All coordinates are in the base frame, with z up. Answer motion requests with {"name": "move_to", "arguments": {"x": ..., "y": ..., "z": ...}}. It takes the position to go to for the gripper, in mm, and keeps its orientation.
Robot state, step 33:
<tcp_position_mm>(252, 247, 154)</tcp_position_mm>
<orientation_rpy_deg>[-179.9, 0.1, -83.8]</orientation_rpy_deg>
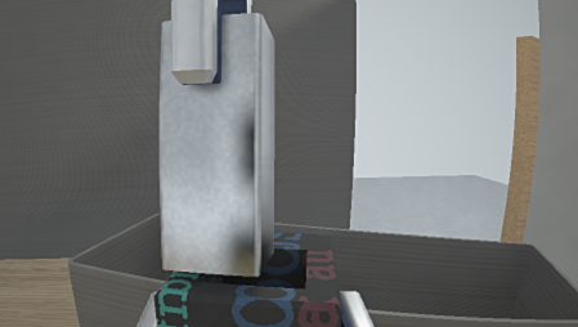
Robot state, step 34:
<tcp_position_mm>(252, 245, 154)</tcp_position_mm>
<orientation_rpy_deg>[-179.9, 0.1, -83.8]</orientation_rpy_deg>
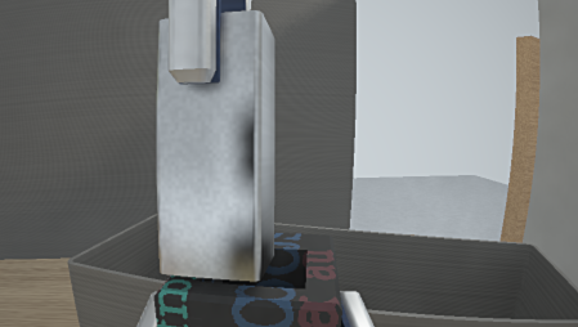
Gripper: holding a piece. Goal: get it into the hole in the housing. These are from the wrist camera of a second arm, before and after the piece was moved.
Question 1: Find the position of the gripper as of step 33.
(252, 247, 154)
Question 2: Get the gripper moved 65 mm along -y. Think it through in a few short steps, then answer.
Now at (252, 245, 154)
Move by (0, -65, 0)
x: 252 + 0 = 252
y: 245 - 65 = 180
z: 154 + 0 = 154
Answer: {"name": "move_to", "arguments": {"x": 252, "y": 180, "z": 154}}
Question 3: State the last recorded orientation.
[-179.9, 0.1, -83.8]
